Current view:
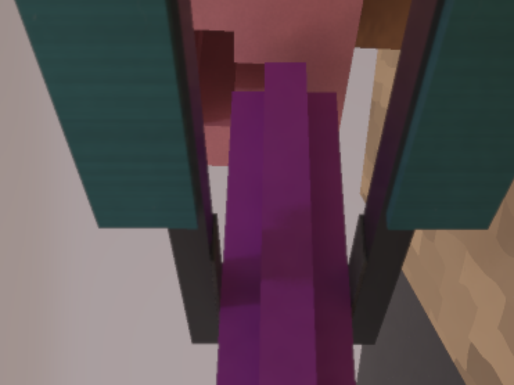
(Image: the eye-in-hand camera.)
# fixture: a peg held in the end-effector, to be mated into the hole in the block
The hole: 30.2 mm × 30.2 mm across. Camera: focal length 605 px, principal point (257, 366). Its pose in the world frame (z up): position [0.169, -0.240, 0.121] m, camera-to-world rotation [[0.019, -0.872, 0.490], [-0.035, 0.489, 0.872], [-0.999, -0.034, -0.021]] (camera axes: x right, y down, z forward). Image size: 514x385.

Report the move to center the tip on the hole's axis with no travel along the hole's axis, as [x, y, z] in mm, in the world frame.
[0.0, -1.9, 20.5]
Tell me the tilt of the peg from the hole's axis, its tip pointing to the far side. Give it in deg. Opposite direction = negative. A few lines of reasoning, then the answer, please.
Tip at (283, 108)
50 mm back along its center line: (284, 248)
If it were straight, that would be at (283, 245)
The difference has a component of 2.4 px to the far side
At about 2.75 px/mm, that's 2.4 / 2.75 = 0.9 mm
Its rear end leans asin(0.9 / 50) = 1° that way, so its tip points to the near side
Answer: -1
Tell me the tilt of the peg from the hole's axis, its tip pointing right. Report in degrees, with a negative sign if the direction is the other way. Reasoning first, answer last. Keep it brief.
Tip at (283, 108)
50 mm back along its center line: (284, 248)
If it were straight, that would be at (283, 245)
The difference has a component of 0.6 px right
At about 4.12 px/mm, that's 0.6 / 4.12 = 0.1 mm
Its rear end leans asin(0.1 / 50) = 0° that way
Answer: 0
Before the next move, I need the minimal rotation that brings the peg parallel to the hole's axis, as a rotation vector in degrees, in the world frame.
[0, 0, 1]
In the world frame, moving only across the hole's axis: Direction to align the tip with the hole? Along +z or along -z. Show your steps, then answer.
Move right ≈ -20.6 mm, along [0.00, 0.02, -1.00]
Move to the far side ≈ -1.5 mm, along [0.00, 1.00, 0.02]
z: -20.6 × -1.0 + -1.5 × 0.02 = 20.6 mm
Answer: +z
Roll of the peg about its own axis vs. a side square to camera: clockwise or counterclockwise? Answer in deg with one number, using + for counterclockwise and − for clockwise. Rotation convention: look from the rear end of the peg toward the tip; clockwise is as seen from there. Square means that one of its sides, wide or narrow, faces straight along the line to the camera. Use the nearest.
-2
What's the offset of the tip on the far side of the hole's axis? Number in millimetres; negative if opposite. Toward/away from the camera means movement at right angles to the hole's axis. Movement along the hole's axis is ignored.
1.5
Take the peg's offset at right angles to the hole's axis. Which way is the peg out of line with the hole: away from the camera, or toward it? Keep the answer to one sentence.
It is out of line away from the camera.
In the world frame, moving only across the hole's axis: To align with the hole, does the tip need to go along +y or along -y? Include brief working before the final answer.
Move right ≈ -20.6 mm, along [0.00, 0.02, -1.00]
Move to the far side ≈ -1.5 mm, along [0.00, 1.00, 0.02]
y: -20.6 × 0.02 + -1.5 × 1.0 = -1.9 mm
Answer: -y
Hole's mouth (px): (212, 81)
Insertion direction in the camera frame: [0.02, -0.87, 0.49]
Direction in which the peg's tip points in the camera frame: [0.02, -0.88, 0.47]
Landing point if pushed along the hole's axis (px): (283, 90)
